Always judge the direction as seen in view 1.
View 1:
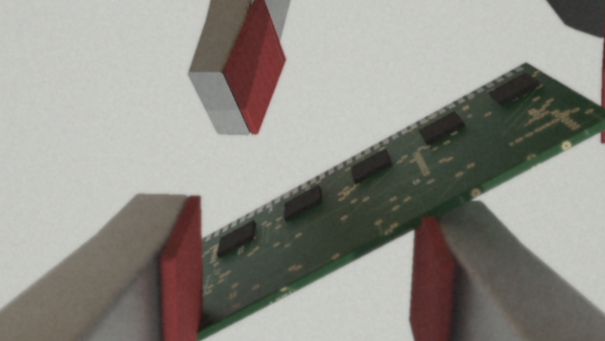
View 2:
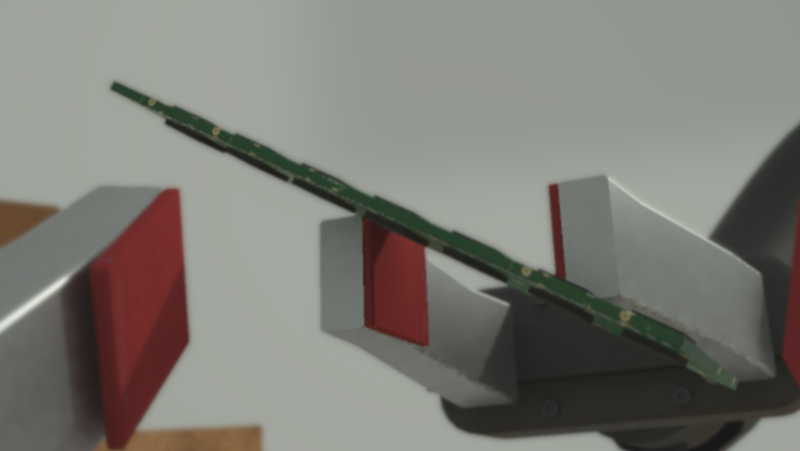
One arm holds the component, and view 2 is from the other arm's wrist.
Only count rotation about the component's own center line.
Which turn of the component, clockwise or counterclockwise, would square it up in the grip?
Clockwise

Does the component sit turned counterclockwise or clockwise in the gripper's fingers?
Counterclockwise
